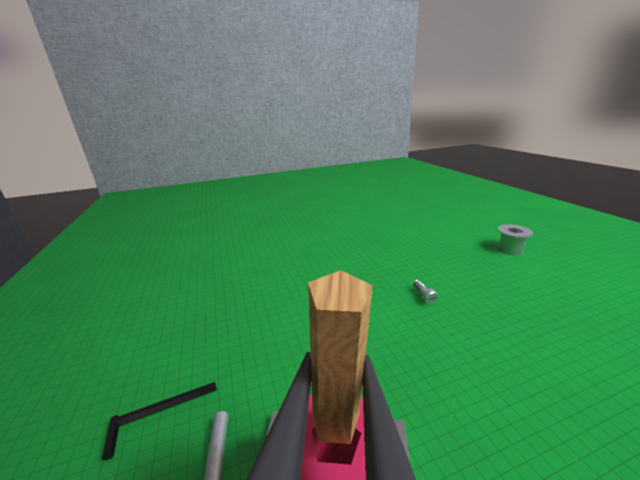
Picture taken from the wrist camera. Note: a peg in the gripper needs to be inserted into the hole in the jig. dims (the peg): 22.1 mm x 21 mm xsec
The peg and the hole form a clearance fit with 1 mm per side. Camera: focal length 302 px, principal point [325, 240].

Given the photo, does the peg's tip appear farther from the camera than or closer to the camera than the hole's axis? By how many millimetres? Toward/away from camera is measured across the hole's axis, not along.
Farther, 1.0 mm

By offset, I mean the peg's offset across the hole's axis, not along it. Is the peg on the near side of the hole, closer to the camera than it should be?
No

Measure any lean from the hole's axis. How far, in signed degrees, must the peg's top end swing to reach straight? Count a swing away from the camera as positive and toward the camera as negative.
+4°

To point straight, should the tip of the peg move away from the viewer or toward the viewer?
toward
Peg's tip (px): [335, 420]
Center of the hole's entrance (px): [335, 439]
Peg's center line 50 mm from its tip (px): [337, 345]
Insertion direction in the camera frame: [0.04, 0.90, 0.43]
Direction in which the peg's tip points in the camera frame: [0.00, 0.87, 0.50]

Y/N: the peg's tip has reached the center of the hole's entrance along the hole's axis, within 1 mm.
No
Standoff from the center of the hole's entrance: 12.2 mm
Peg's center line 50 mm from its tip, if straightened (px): [331, 337]
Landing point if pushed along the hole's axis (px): [336, 437]
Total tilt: 5°
